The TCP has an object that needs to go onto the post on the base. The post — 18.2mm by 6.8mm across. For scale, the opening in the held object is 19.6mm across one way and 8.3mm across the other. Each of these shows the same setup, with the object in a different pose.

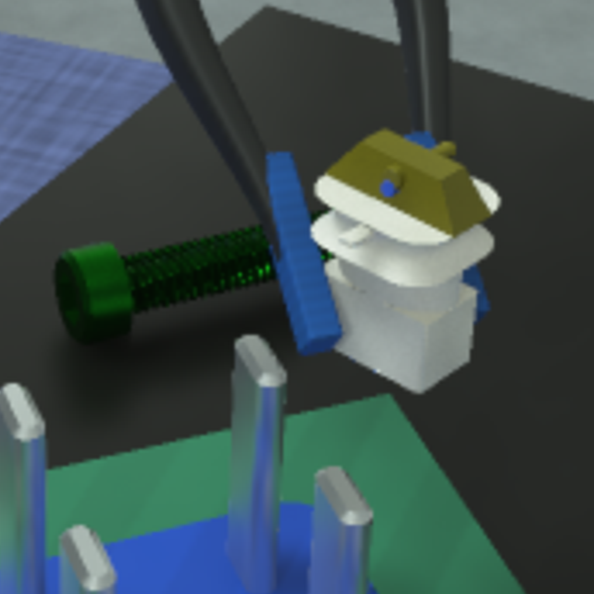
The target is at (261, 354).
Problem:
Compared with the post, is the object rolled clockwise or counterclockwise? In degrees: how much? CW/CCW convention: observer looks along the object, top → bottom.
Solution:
Counterclockwise, 28°

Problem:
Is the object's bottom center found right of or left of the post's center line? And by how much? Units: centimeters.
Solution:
Right, 2.69 cm

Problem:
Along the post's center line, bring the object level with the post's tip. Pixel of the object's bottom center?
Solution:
(390, 357)

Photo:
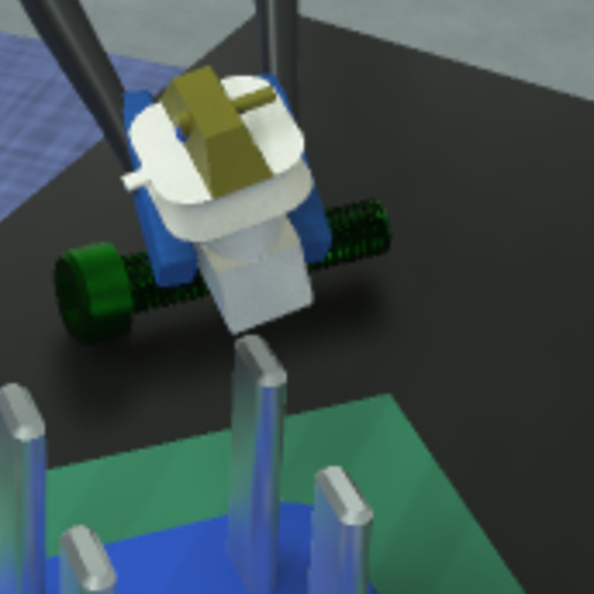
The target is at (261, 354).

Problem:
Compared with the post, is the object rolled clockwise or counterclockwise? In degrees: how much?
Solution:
Clockwise, 2°

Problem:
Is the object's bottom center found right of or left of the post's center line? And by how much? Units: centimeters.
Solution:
Left, 0.29 cm

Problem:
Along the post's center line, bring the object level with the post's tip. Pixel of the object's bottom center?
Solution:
(247, 348)

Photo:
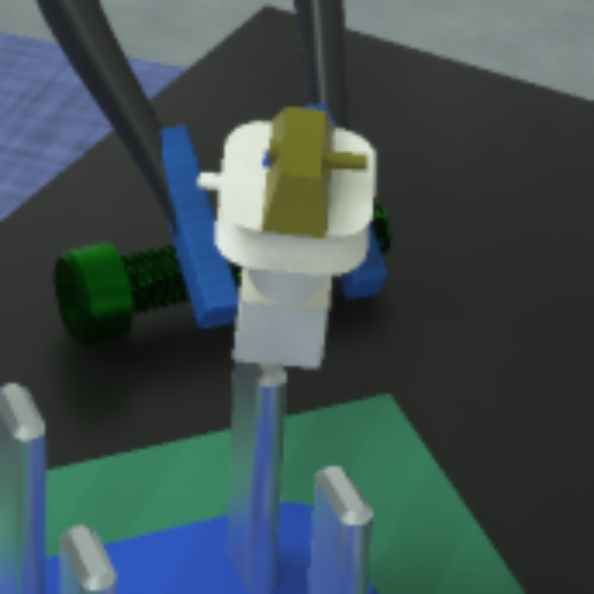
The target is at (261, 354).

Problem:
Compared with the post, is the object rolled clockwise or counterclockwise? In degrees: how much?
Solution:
Clockwise, 24°

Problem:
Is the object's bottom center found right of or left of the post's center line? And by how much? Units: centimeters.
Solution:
Right, 0.37 cm

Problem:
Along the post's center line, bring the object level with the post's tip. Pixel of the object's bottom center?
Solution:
(279, 352)

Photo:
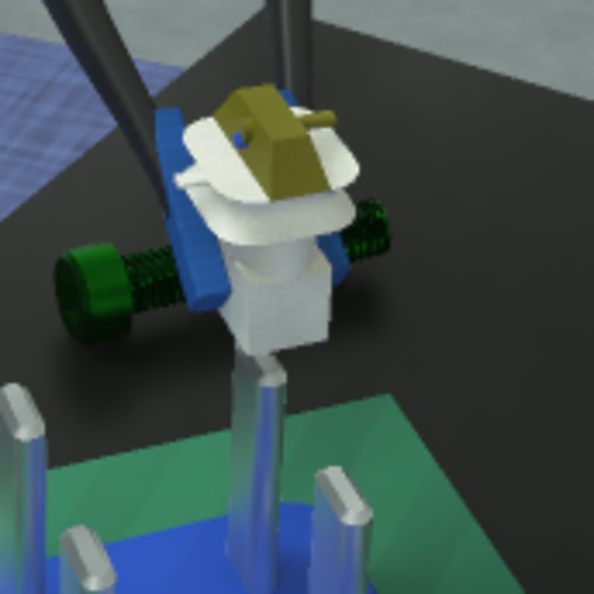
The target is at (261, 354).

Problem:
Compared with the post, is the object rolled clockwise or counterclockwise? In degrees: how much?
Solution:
0°

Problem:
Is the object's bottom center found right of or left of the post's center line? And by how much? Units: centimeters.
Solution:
0.00 cm

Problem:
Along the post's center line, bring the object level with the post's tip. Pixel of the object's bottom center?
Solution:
(261, 354)

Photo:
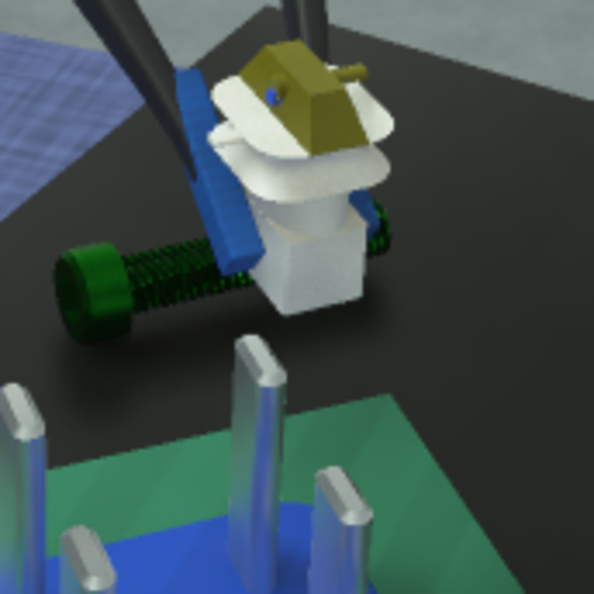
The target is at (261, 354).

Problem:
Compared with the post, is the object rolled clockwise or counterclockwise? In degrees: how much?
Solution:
Counterclockwise, 4°

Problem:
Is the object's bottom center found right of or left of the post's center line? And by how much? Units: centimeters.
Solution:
Right, 0.55 cm

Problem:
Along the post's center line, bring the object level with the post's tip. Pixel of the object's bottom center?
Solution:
(287, 361)

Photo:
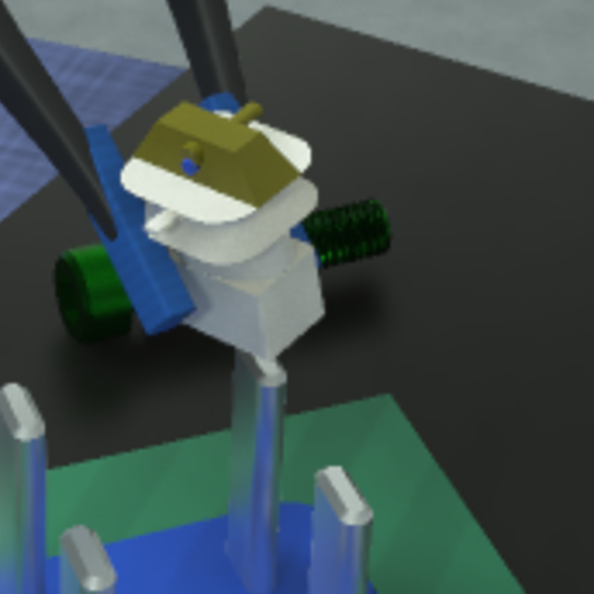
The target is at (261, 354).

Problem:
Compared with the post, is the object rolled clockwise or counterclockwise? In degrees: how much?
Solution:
Counterclockwise, 28°

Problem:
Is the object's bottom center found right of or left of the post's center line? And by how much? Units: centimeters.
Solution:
Left, 0.36 cm

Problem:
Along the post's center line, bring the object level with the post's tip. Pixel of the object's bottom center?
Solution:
(243, 364)

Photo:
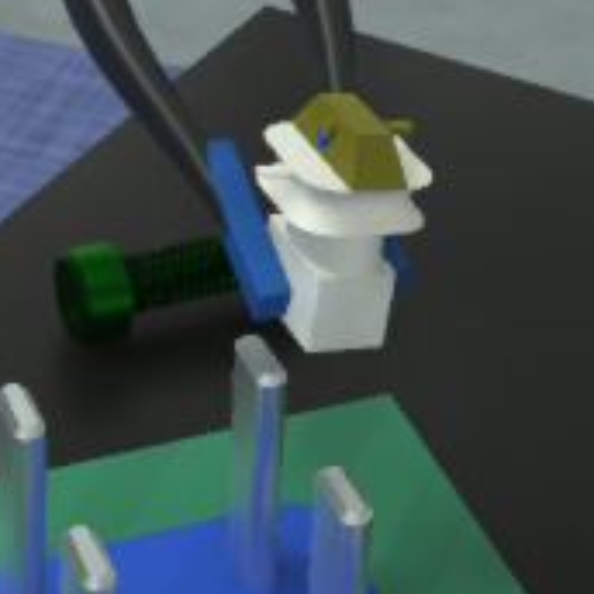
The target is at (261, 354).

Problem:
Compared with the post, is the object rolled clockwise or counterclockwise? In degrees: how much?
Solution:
0°

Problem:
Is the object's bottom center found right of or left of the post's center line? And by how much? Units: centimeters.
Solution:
Right, 1.16 cm

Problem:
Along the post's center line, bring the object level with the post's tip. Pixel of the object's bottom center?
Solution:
(318, 328)

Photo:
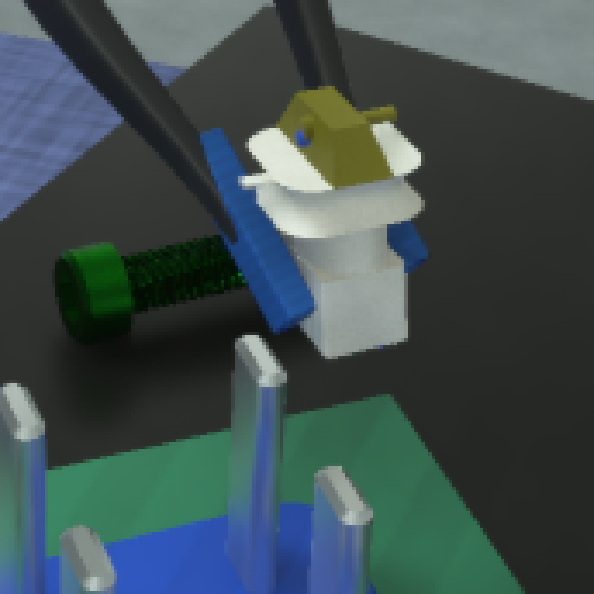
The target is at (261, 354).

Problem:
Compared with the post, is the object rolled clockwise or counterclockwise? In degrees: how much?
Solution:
Clockwise, 2°

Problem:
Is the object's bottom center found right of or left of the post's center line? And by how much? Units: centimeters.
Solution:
Right, 1.63 cm

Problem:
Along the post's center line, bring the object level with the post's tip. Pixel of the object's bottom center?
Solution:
(339, 370)
